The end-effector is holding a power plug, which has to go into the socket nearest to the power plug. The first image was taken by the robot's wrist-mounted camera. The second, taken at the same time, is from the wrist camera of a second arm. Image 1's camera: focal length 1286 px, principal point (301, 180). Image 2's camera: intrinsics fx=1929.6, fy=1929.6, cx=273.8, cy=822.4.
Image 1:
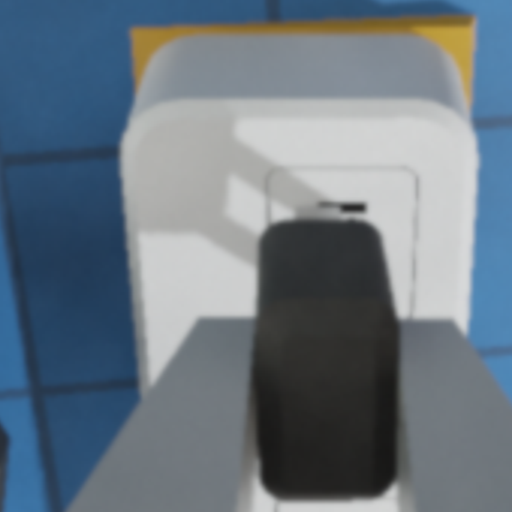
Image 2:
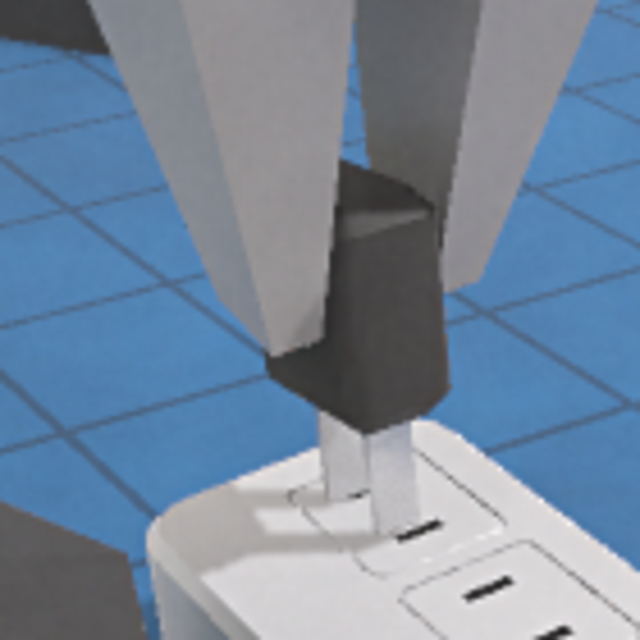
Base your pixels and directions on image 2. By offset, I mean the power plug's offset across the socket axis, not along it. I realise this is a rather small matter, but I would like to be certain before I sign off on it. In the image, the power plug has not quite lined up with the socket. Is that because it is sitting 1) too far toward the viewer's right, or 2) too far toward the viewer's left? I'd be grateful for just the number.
2
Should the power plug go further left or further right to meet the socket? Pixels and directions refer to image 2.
right
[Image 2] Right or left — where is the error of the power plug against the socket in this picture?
Left
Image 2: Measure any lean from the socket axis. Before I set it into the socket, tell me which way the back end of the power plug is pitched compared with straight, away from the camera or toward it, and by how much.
Away from the camera by 7°
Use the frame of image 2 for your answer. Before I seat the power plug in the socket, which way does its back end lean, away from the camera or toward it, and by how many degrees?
Away from the camera, by 7 degrees.
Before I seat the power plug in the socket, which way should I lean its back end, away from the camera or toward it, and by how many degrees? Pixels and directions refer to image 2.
Toward the camera, by 7 degrees.
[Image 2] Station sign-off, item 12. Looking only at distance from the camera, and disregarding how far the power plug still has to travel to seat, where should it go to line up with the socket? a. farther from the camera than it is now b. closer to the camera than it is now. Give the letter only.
a
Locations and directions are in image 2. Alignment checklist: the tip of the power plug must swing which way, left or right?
left
